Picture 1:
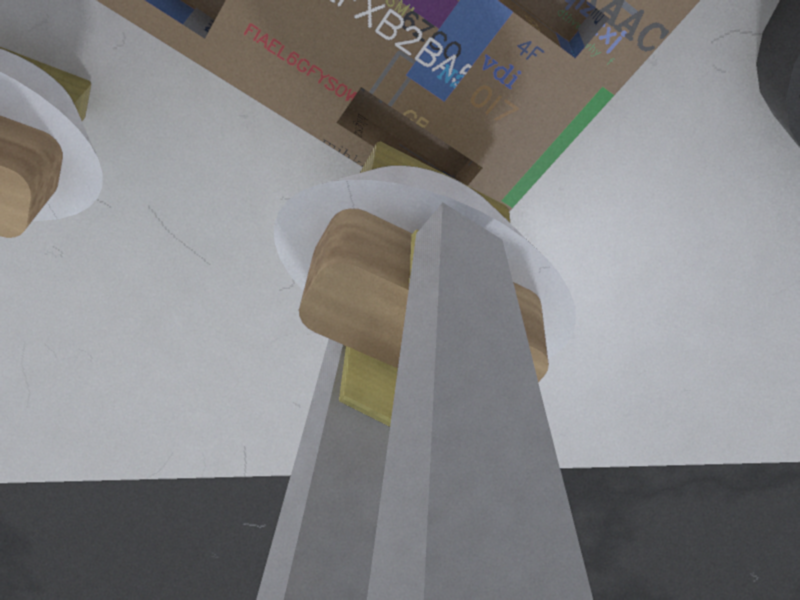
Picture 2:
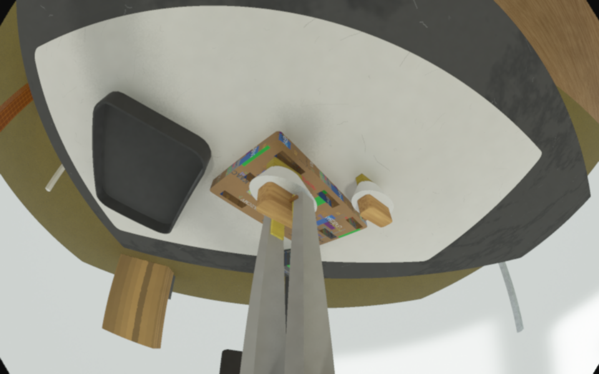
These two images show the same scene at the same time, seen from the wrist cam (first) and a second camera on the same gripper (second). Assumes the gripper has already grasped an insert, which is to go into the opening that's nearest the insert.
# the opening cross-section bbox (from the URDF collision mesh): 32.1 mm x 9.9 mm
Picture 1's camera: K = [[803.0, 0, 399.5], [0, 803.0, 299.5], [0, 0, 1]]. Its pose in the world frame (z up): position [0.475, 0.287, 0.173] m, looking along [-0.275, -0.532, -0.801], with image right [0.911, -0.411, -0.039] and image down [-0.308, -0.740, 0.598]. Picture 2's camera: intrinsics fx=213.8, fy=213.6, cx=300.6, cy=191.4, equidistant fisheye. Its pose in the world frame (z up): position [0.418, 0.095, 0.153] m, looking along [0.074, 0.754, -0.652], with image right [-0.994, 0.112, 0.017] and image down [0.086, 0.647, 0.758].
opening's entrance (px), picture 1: (410, 145)
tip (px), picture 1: (434, 189)
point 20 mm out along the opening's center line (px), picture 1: (407, 190)
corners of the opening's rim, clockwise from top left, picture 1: (361, 86), (483, 167), (456, 199), (336, 122)
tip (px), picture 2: (285, 169)
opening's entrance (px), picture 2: (290, 164)
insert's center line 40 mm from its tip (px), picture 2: (284, 207)
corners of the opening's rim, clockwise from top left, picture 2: (273, 156), (282, 150), (305, 172), (297, 176)
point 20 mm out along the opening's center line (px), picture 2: (289, 180)
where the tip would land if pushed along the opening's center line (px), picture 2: (285, 159)
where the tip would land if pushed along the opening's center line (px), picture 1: (434, 162)
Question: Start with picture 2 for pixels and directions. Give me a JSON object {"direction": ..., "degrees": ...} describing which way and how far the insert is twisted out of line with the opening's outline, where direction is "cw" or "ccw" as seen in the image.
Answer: {"direction": "ccw", "degrees": 6}
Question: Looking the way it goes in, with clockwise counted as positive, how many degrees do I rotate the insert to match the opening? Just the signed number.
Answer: +6
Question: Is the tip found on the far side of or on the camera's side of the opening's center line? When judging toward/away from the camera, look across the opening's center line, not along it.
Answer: camera's side
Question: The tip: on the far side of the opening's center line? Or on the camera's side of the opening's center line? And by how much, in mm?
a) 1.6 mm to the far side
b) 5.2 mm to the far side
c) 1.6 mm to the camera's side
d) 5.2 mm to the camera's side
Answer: d
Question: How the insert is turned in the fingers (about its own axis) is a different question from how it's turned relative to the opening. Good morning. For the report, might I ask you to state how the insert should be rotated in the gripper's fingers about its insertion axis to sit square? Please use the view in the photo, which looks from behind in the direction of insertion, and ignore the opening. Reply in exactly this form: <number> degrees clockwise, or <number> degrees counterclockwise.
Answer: 6 degrees clockwise
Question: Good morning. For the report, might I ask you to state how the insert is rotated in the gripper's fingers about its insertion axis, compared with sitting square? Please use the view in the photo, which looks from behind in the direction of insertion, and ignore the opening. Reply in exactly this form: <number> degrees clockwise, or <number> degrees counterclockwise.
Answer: 6 degrees counterclockwise
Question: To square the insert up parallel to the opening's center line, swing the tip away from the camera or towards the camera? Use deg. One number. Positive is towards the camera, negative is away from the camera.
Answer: +1
